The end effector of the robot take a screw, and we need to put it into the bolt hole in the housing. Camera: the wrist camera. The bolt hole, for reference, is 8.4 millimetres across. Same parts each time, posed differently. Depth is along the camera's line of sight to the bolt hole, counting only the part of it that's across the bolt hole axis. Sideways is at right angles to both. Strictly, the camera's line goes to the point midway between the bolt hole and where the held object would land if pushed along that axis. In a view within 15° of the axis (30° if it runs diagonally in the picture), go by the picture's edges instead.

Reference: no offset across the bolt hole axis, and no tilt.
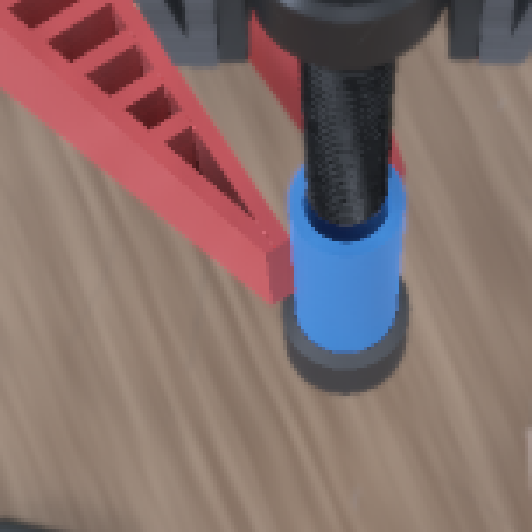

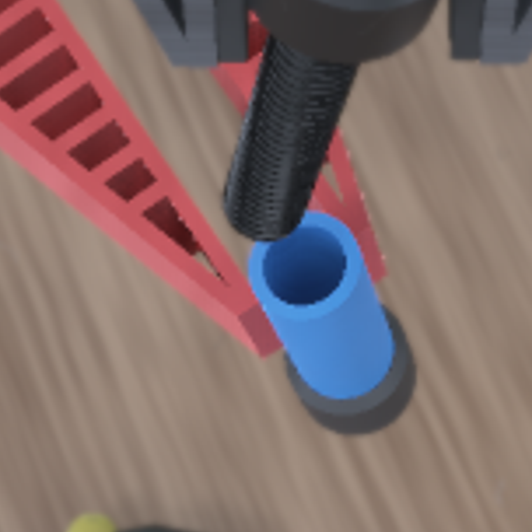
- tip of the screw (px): x=262, y=205

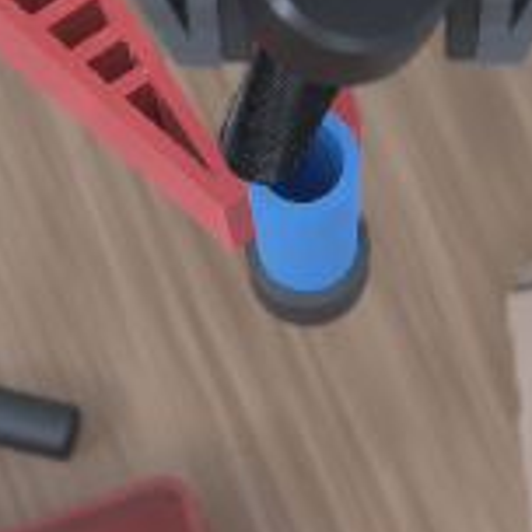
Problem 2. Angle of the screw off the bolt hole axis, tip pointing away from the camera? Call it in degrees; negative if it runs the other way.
+2.6
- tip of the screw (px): x=259, y=145

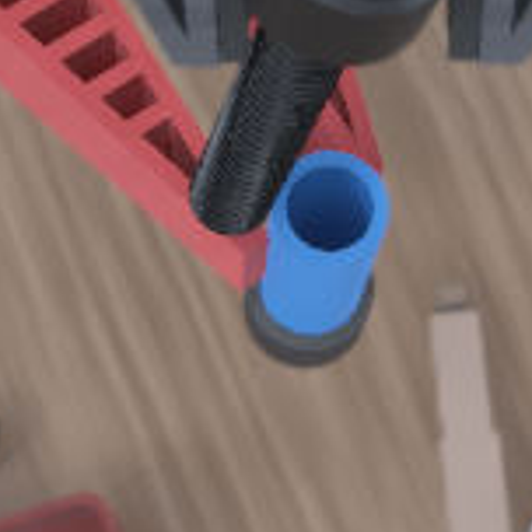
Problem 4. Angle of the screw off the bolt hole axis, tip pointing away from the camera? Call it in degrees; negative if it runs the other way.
-9.9
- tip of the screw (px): x=228, y=199

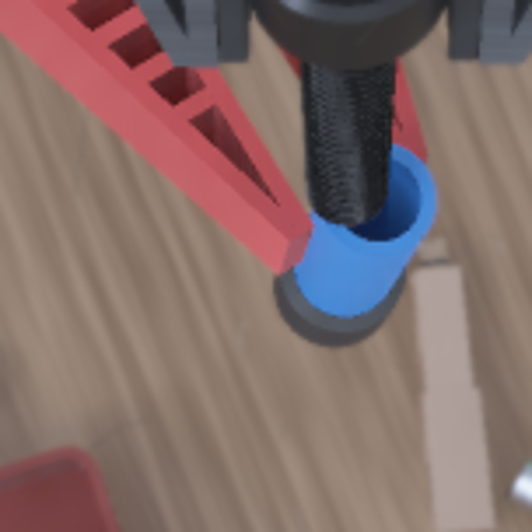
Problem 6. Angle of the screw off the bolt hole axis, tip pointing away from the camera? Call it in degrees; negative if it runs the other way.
-4.7
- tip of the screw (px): x=347, y=188

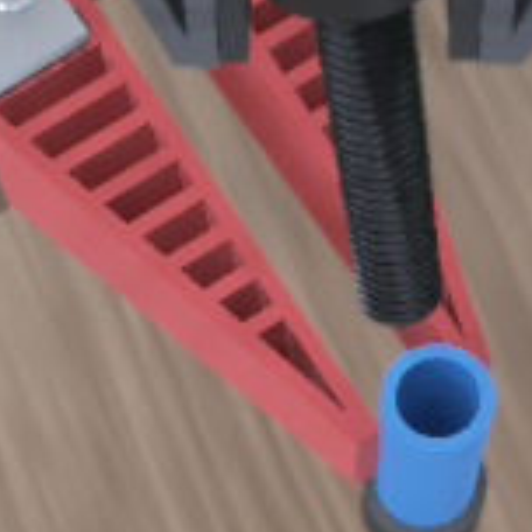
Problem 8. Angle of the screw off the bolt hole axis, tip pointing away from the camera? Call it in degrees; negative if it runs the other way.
-18.1
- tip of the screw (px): x=400, y=295

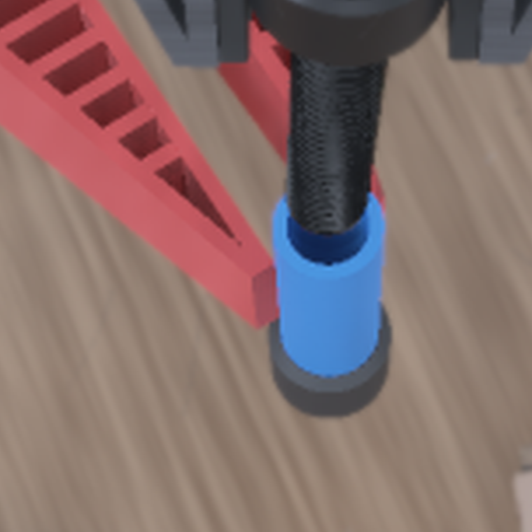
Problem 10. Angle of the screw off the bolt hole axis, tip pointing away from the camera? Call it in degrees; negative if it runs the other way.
+0.3
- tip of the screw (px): x=326, y=198

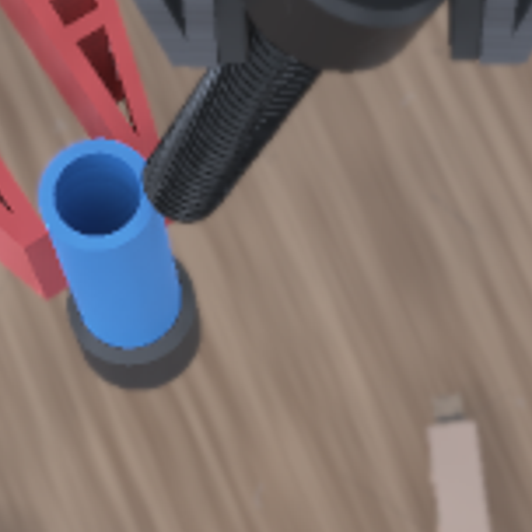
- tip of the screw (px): x=181, y=185
